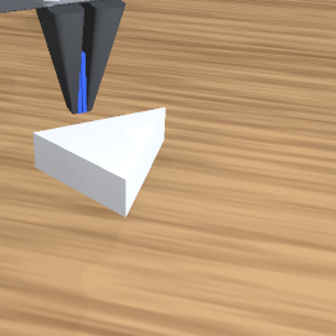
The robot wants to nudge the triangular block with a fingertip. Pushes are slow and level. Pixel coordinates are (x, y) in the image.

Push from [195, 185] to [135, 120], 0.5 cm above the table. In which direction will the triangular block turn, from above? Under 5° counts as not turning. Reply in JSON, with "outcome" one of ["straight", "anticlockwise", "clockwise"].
{"outcome": "anticlockwise"}
